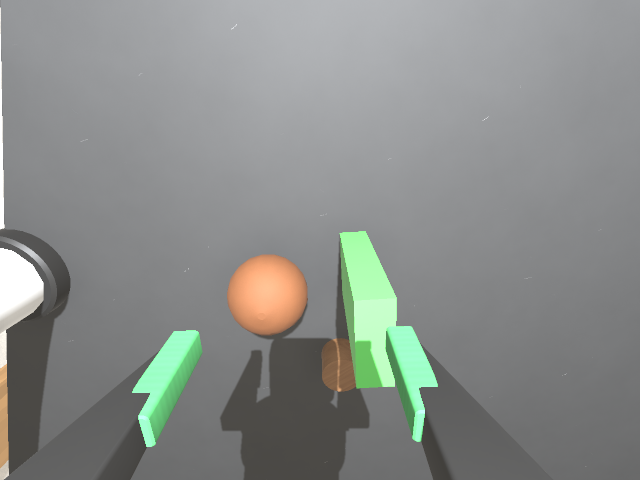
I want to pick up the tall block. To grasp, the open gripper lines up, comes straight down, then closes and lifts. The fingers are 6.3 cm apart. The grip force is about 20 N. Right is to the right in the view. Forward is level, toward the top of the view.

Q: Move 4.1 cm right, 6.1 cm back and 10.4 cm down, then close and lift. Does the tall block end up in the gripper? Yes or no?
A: Yes
